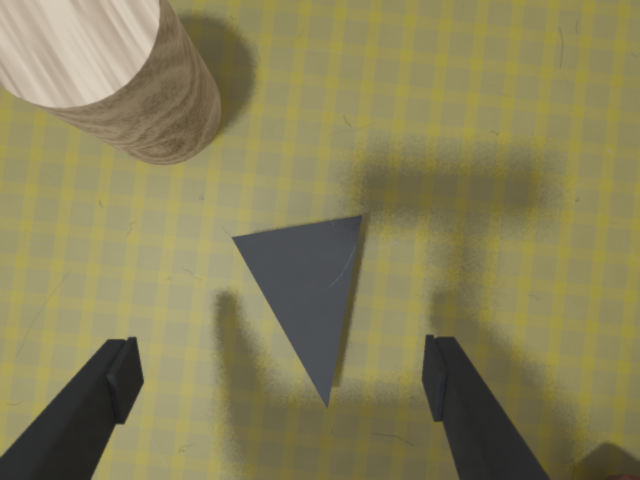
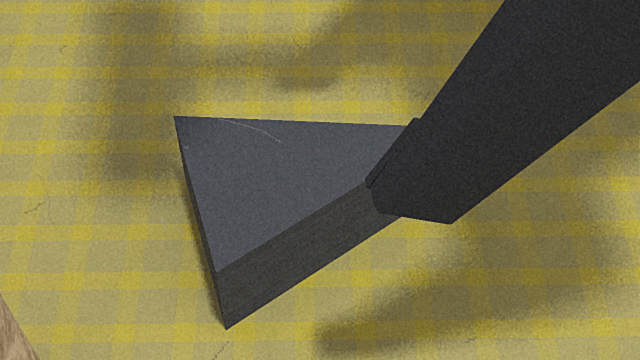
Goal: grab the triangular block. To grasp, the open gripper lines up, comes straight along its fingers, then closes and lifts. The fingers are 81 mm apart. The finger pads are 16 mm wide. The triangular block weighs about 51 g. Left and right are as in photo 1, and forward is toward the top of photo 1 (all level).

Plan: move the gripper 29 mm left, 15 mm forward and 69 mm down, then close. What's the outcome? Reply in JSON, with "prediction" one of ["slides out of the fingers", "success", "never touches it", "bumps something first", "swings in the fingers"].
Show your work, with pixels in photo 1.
Open fingertips: (127, 290) and (319, 289)
Their height above the table: 13 mm
Way in: a finger hits the triangular block at (321, 334).
Answer: {"prediction": "bumps something first"}

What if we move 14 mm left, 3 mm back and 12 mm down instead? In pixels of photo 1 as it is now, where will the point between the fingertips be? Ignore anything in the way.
(238, 361)

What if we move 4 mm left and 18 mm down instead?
(272, 347)

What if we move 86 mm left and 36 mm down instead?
(47, 338)

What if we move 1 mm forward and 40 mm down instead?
(289, 332)
